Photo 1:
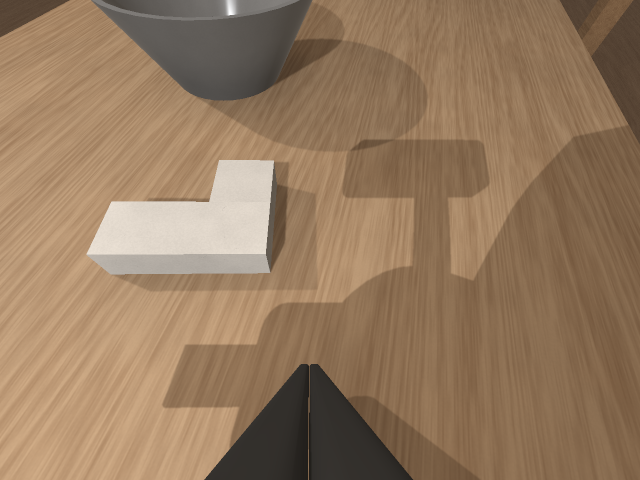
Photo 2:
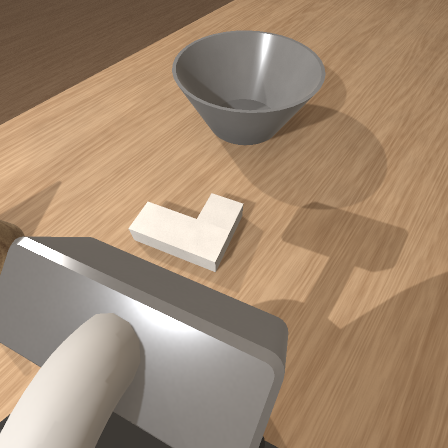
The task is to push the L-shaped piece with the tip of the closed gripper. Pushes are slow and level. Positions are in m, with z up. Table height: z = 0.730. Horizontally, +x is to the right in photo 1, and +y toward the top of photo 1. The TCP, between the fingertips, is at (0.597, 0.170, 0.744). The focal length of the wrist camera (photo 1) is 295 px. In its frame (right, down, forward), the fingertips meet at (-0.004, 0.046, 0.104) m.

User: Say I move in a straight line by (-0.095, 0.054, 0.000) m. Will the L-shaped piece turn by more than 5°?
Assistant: Yes

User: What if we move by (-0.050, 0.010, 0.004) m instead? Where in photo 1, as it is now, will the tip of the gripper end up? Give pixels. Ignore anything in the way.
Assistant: (169, 337)

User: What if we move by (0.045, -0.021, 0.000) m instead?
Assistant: (449, 445)

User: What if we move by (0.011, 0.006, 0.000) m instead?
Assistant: (338, 354)
